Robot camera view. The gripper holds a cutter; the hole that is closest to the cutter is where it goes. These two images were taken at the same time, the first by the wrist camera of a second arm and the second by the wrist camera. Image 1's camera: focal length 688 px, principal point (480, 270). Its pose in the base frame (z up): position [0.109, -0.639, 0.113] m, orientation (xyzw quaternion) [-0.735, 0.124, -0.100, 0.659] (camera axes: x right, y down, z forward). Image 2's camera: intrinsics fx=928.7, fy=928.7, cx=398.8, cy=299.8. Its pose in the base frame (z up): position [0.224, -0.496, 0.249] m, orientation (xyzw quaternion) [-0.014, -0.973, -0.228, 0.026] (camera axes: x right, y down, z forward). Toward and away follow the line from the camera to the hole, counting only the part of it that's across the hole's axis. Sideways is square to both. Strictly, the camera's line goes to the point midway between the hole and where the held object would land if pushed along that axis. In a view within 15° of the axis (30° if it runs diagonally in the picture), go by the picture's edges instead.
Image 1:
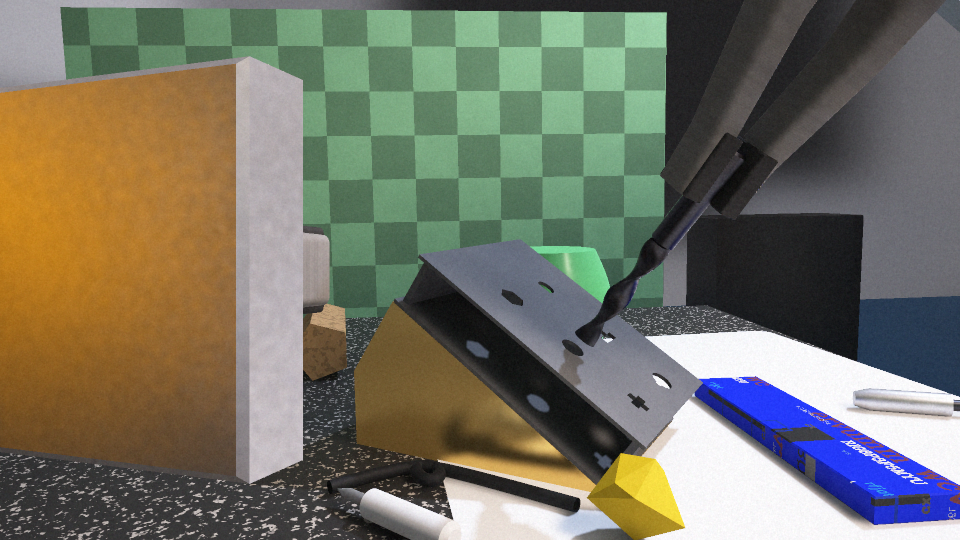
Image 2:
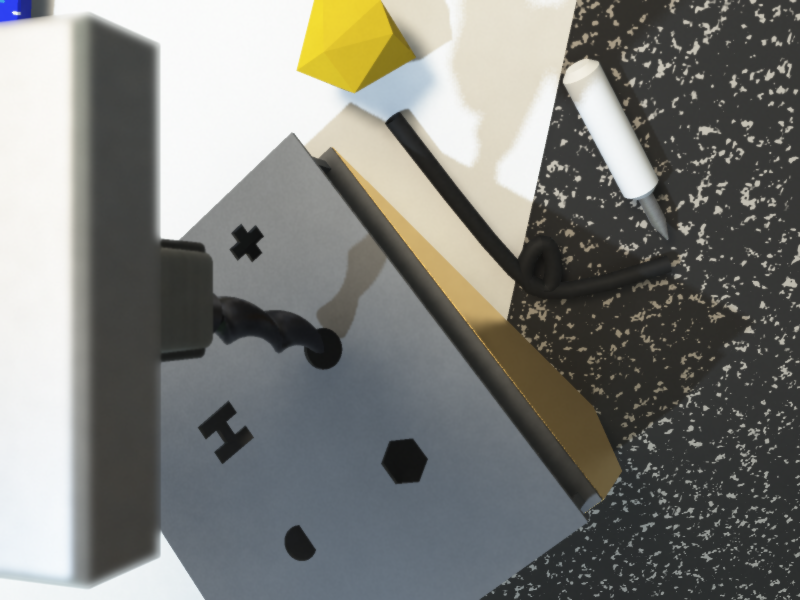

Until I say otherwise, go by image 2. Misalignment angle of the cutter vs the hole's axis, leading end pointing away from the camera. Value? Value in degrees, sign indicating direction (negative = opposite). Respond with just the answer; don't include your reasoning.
3

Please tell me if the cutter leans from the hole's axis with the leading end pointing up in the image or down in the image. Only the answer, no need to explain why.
down

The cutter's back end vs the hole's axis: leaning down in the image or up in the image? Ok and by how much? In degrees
up, 7°
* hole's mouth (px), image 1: (572, 347)
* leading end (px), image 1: (584, 339)
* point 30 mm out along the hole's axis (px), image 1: (612, 291)
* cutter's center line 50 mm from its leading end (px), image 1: (657, 247)
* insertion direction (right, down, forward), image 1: [-0.48, 0.79, 0.37]
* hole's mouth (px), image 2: (322, 348)
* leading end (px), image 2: (310, 338)
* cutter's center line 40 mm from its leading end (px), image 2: (232, 321)
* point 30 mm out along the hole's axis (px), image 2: (265, 355)
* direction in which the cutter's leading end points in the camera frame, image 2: [0.30, 0.12, 0.95]
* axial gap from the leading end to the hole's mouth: 6.9 mm
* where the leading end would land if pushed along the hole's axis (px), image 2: (322, 337)
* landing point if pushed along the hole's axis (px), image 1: (575, 351)
